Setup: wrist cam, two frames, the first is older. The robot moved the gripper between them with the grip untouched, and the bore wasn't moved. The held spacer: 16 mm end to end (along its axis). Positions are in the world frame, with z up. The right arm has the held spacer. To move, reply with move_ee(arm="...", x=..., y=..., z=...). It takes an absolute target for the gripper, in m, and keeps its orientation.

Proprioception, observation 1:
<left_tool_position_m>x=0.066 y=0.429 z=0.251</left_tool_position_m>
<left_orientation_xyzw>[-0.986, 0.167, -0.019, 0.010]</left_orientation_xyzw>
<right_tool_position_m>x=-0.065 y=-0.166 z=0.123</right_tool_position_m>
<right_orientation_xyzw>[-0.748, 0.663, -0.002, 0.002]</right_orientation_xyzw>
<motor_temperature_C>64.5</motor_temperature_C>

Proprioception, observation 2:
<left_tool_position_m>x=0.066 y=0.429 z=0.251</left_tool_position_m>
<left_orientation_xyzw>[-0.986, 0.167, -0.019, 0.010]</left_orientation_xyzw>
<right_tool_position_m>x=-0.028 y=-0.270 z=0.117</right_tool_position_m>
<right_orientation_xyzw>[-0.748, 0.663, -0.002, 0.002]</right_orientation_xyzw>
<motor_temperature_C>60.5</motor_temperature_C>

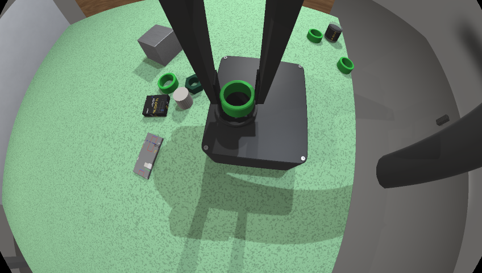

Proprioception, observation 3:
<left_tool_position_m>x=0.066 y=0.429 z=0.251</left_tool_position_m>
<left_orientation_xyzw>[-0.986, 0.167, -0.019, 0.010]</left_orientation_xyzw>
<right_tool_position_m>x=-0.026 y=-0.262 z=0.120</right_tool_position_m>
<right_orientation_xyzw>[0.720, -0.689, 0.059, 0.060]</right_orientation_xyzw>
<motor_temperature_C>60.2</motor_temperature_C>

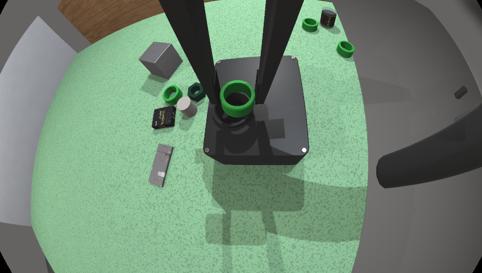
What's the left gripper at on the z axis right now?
0.251

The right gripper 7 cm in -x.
move_ee(arm="right", x=-0.096, y=-0.262, z=0.120)
